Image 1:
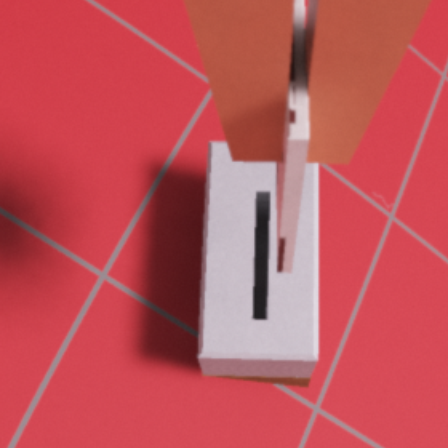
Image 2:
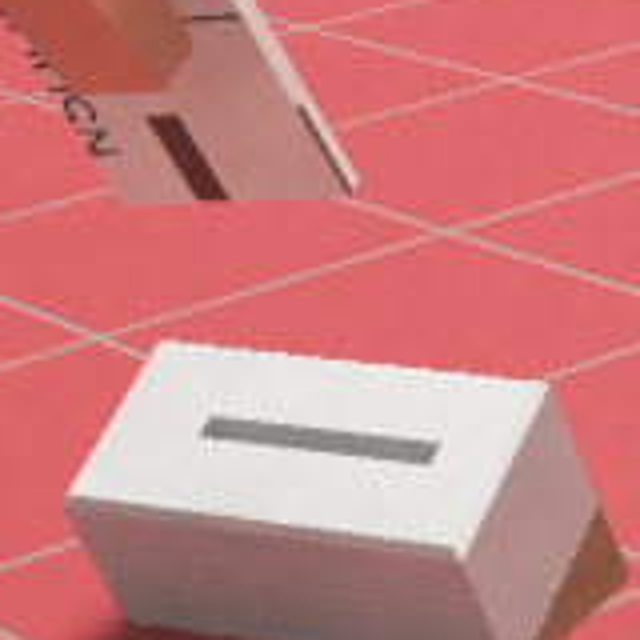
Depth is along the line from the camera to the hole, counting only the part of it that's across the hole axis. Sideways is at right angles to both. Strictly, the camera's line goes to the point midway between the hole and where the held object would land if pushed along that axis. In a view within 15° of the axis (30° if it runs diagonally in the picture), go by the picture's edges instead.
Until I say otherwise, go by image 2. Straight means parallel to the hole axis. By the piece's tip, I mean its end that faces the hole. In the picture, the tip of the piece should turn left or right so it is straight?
left

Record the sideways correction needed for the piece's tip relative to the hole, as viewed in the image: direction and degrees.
Left, 5.6°

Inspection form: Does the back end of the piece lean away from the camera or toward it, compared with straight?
The back end leans 5.2° away from the camera.

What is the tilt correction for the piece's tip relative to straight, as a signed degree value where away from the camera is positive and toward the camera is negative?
+5.2°

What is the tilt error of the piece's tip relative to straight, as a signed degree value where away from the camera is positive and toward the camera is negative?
-5.2°

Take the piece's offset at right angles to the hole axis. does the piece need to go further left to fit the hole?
yes

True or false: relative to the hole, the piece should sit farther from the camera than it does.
False
